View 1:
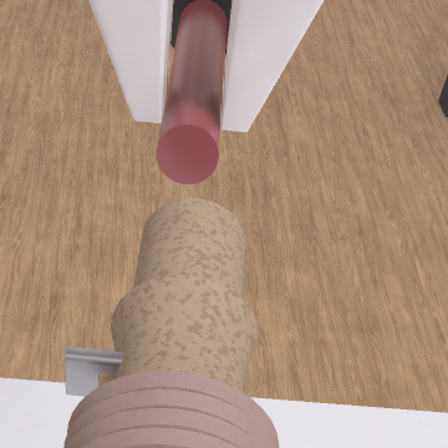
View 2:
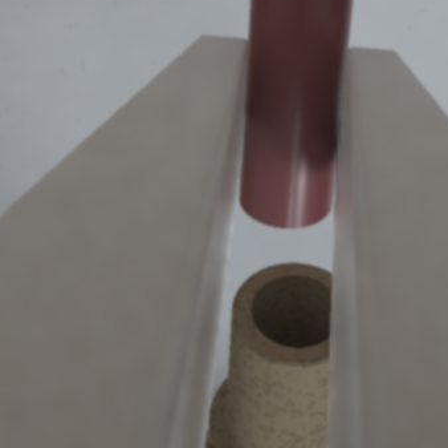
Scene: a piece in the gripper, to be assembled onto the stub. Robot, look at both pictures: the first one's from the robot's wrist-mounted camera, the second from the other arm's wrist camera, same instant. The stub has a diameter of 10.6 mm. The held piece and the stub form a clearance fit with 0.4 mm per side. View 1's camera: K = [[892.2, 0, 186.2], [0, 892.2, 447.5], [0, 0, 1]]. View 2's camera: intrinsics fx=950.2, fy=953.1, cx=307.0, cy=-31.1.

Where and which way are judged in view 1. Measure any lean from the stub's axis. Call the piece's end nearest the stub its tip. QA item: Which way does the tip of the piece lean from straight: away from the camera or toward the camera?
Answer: The tip leans 7° toward the camera.
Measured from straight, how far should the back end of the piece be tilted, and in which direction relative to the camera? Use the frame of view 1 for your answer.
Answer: 7°, toward the camera
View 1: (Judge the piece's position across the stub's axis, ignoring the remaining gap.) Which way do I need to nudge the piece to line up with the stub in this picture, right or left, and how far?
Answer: Left, 2 mm
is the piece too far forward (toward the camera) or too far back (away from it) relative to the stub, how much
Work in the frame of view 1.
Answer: too far back, 5 mm
